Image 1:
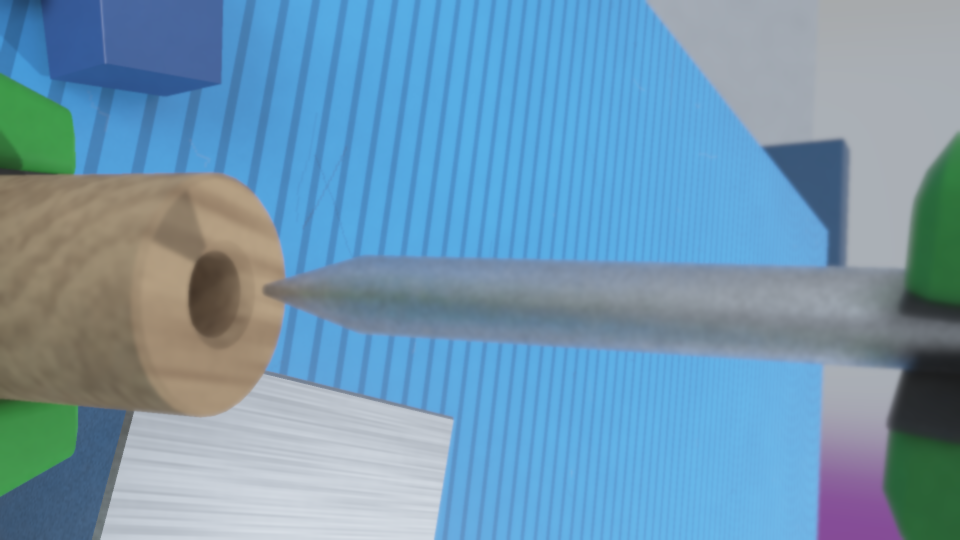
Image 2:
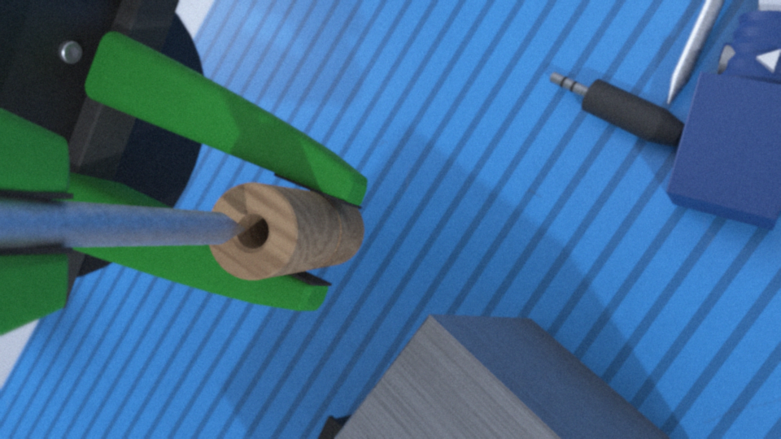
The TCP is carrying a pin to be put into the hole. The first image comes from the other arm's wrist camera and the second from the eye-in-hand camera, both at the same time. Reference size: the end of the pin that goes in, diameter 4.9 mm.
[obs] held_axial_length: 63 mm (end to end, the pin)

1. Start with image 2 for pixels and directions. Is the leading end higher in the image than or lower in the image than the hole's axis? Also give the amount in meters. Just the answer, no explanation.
Higher, 0.0004 m

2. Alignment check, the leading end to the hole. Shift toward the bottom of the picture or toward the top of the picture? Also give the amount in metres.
Down, 0.0004 m

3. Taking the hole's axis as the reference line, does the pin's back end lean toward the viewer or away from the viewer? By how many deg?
Away, 3 degrees

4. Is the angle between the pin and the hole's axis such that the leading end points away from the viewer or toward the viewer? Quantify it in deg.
Toward, 3 degrees

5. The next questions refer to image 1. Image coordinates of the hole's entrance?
(223, 294)

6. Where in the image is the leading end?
(265, 289)

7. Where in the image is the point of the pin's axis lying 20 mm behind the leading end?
(559, 303)

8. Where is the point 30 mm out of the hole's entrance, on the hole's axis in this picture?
(683, 312)

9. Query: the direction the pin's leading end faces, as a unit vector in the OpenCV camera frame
[-0.93, -0.03, 0.36]

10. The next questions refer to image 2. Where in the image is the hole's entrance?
(250, 231)

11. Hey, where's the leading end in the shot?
(242, 228)

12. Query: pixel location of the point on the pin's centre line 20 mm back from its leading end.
(165, 226)

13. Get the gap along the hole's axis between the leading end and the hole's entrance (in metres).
0.0033 m

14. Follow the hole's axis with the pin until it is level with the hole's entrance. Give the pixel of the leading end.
(251, 228)

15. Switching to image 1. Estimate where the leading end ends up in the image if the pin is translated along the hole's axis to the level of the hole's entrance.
(223, 288)

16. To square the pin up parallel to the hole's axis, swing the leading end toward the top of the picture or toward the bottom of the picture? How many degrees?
0 degrees

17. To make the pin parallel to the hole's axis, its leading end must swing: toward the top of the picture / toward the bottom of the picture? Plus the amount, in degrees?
0 degrees
